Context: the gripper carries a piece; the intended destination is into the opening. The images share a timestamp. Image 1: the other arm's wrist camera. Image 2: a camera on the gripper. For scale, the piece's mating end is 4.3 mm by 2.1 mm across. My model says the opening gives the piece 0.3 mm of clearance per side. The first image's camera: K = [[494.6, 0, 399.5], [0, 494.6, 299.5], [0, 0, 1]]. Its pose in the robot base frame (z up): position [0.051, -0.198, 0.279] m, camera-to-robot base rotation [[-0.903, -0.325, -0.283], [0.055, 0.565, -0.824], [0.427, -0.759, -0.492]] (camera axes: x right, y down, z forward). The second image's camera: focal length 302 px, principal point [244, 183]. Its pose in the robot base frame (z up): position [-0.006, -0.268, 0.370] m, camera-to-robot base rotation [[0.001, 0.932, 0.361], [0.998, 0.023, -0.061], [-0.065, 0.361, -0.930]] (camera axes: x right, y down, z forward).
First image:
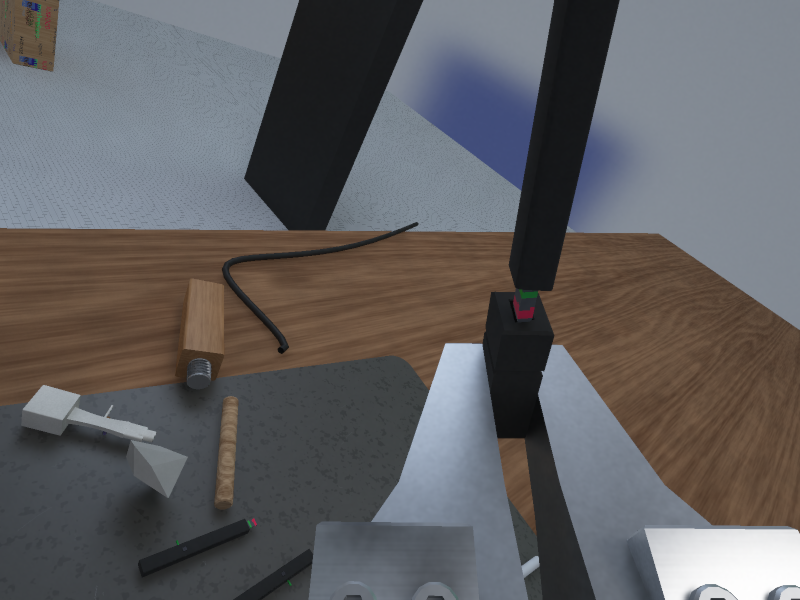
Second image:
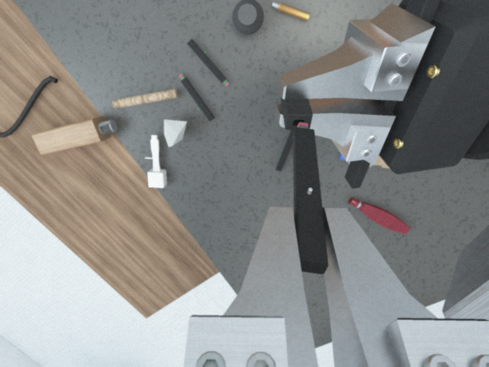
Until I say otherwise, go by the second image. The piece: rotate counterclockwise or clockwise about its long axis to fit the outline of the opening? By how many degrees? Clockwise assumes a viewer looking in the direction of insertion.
3.4° counterclockwise
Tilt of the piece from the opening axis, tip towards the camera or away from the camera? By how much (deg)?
2.8° away
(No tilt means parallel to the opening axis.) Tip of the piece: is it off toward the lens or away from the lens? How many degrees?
Away from the lens, 2.8°
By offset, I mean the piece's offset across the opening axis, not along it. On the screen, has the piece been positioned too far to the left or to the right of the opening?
It has been positioned too far to the right.
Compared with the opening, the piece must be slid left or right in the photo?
Left
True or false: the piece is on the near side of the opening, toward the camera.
False
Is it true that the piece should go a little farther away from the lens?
No
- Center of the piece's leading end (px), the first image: [521, 315]
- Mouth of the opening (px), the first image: [521, 310]
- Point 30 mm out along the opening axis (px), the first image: [570, 91]
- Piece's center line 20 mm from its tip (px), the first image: [549, 176]
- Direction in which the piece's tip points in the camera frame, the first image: [-0.04, 0.85, 0.52]
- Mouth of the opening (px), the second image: [298, 122]
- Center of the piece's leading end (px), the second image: [302, 124]
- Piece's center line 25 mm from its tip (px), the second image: [305, 166]
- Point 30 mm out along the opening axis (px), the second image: [310, 176]
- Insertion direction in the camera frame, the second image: [0.00, -0.71, 0.70]
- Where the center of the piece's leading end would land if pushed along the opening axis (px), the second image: [302, 123]
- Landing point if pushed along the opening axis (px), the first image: [521, 317]
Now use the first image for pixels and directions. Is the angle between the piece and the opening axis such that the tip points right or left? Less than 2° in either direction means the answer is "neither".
neither
